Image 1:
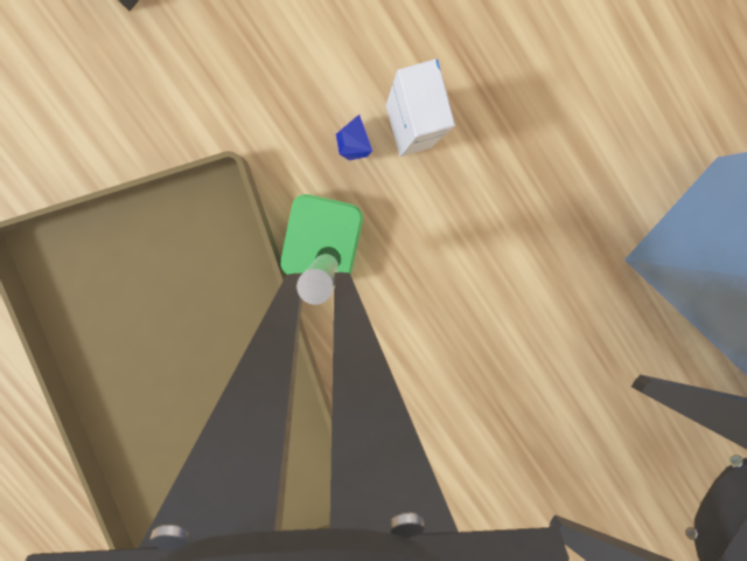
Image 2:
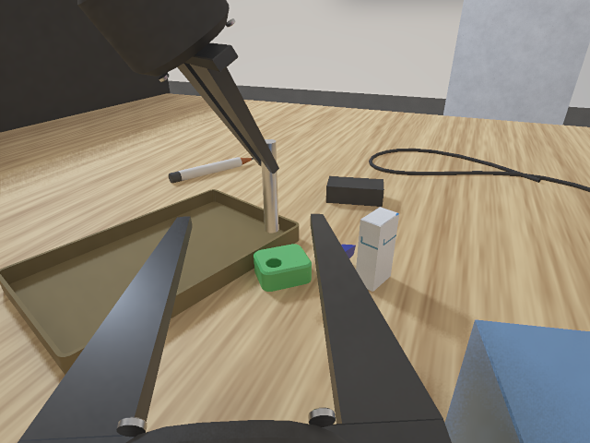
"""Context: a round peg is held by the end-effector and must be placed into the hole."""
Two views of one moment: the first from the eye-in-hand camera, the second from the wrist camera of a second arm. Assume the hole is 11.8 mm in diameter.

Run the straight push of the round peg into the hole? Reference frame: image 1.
Yes. It's lined up and straight, so push it straight in.
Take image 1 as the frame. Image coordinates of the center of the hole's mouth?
(328, 259)
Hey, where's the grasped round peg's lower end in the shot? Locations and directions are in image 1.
(325, 266)
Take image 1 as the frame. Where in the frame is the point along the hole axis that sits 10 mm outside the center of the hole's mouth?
(327, 261)
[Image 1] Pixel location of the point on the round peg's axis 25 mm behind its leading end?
(322, 272)
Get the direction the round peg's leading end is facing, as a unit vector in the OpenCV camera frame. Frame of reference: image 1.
[-0.05, -0.12, 0.99]
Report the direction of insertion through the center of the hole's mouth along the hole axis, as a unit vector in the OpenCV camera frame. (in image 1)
[-0.05, -0.12, 0.99]
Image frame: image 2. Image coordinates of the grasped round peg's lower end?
(271, 229)
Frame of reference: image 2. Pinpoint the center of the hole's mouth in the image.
(273, 262)
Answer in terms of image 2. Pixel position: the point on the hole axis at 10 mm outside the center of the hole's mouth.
(273, 251)
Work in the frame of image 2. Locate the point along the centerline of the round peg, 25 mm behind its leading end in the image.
(270, 196)
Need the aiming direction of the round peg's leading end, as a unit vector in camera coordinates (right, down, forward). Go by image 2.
[0.01, 0.88, 0.47]
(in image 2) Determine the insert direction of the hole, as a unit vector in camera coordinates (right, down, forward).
[0.00, 0.88, 0.47]
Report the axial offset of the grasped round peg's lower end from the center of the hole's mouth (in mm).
28.2
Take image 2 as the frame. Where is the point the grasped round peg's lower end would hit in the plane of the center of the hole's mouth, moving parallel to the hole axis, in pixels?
(273, 262)
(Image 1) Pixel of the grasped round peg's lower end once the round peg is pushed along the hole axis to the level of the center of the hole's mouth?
(328, 260)
